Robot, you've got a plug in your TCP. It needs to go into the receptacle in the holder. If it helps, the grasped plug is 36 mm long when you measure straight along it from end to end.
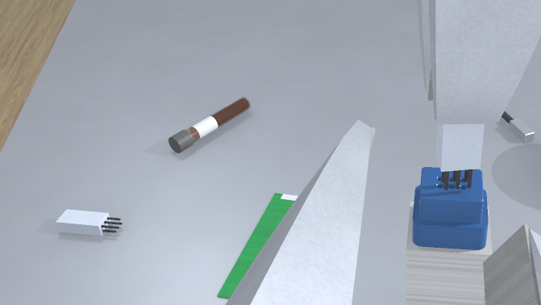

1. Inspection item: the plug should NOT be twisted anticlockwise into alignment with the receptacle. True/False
True

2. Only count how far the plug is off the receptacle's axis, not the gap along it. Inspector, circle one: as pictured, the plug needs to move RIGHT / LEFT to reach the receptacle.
Left

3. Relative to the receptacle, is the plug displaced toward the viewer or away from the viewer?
Toward the viewer

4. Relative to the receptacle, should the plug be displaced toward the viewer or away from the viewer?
Away from the viewer

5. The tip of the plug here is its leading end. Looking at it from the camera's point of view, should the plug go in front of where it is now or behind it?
behind
